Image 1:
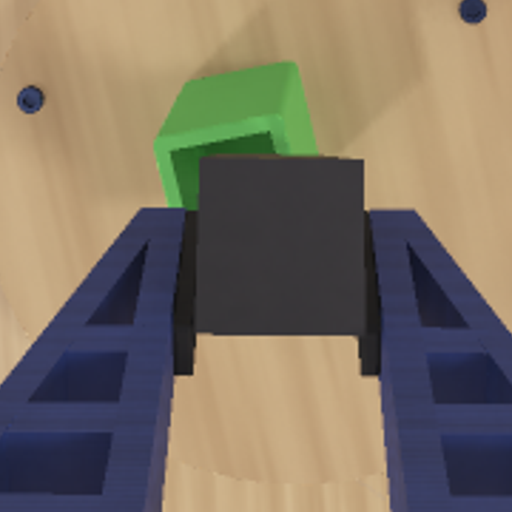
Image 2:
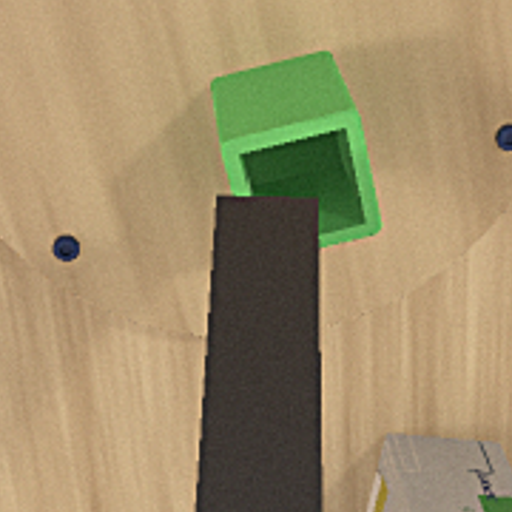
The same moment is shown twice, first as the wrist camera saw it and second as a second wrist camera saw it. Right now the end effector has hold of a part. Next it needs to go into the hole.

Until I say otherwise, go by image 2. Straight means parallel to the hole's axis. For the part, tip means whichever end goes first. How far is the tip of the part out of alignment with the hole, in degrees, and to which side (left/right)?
11 degrees, right

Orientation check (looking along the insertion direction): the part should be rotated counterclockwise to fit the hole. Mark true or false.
True

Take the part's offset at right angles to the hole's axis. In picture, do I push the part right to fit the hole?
Yes

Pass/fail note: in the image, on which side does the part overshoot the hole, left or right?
Left

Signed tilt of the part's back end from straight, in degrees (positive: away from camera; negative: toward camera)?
+18°

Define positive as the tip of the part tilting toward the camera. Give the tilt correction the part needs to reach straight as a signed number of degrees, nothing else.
-18
